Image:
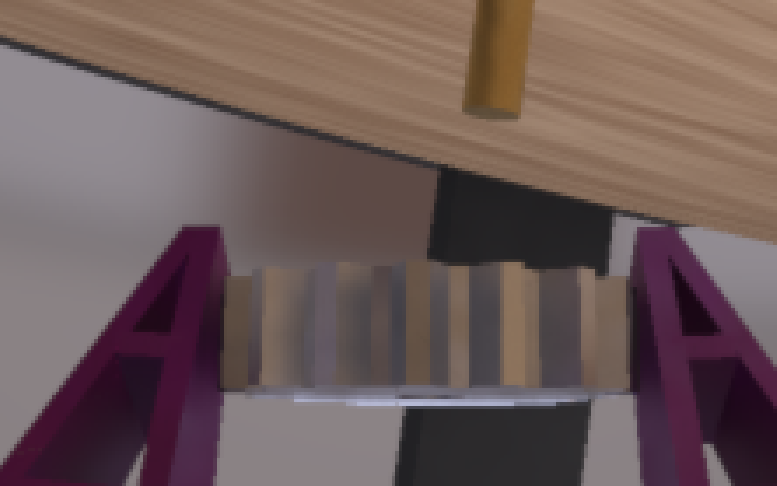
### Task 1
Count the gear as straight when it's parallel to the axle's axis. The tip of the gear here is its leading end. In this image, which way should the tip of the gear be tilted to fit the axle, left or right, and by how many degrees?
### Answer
Right, 8 degrees
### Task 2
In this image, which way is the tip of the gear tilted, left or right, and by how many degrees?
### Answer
Left, 8 degrees
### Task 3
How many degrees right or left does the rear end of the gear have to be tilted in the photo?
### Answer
8° left.
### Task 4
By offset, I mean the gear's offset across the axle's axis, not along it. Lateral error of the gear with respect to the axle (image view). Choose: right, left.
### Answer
Left
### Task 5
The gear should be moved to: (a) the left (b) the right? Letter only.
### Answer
b
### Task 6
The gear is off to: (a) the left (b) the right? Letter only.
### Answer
a
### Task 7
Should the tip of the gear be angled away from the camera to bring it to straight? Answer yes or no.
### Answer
no
